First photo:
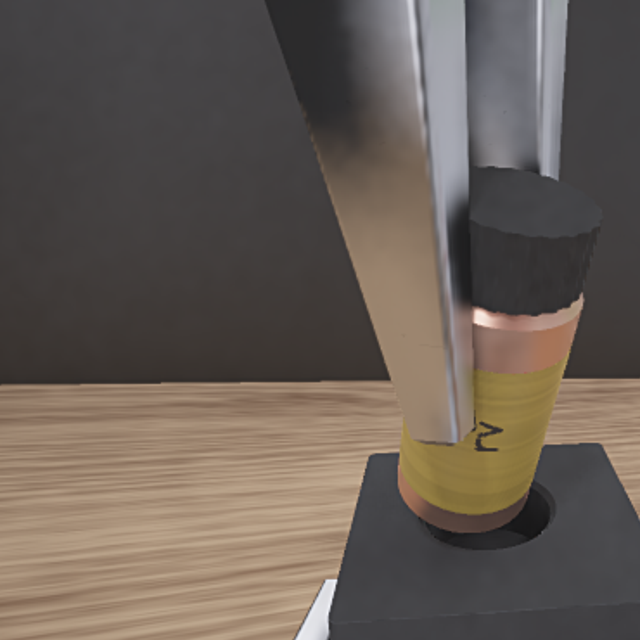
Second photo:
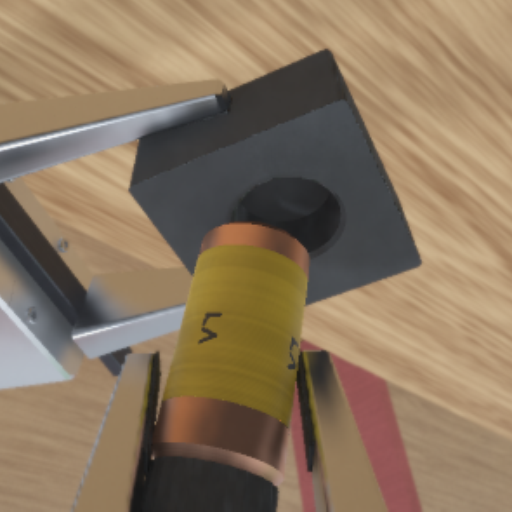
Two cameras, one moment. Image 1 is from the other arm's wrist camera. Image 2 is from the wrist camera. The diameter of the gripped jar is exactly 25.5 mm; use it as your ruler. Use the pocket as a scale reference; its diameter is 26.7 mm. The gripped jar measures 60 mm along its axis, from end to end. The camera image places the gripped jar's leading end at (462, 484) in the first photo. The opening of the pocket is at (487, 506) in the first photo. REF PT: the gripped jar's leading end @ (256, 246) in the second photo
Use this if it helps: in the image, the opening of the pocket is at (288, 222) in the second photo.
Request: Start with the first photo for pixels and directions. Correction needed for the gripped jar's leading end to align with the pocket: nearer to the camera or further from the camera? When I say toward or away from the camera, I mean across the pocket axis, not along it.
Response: further
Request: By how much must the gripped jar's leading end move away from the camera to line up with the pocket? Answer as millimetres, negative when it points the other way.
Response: +7.0
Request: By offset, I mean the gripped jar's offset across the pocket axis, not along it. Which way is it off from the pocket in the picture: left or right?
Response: Left
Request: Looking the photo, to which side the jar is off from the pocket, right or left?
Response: Left
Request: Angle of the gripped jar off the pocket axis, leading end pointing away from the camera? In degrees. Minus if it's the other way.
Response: +18
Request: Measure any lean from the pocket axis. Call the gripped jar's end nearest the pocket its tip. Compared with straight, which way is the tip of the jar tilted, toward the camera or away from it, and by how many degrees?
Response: Away from the camera, 18°
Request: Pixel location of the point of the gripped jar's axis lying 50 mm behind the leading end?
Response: (507, 259)
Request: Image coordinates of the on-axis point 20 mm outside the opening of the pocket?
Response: (485, 419)
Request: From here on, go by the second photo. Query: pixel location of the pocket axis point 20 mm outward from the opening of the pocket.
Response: (296, 284)
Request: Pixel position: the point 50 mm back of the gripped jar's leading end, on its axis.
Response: (211, 490)
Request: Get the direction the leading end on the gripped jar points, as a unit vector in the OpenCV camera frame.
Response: [0.18, -0.72, 0.67]
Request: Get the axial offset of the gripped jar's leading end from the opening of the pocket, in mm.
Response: 9.6 mm
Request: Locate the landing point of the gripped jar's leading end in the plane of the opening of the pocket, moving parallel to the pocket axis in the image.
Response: (255, 218)
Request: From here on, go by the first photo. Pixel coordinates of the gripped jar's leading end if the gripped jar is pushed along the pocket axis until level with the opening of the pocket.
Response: (463, 527)
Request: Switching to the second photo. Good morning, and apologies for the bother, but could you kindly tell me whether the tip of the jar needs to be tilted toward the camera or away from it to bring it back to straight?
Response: Away
